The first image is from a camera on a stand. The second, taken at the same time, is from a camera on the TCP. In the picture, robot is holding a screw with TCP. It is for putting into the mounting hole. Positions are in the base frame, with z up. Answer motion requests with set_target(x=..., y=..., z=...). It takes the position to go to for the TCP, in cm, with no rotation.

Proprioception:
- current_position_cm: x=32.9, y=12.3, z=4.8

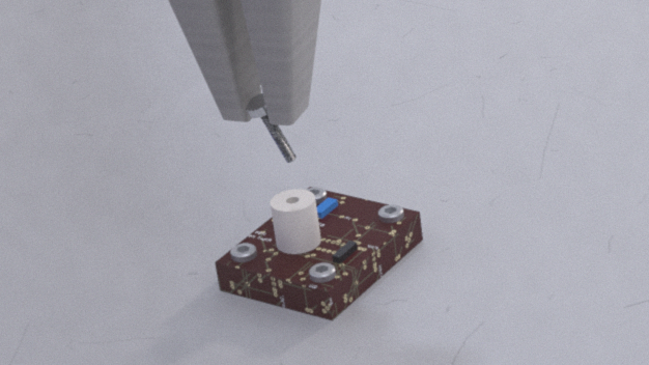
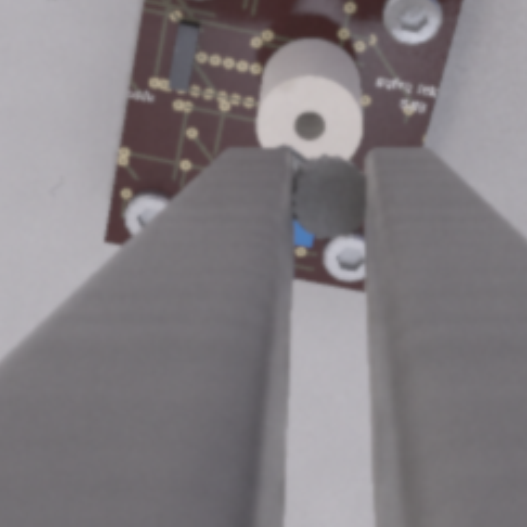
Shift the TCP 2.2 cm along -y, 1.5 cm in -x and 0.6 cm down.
set_target(x=31.4, y=10.1, z=4.2)
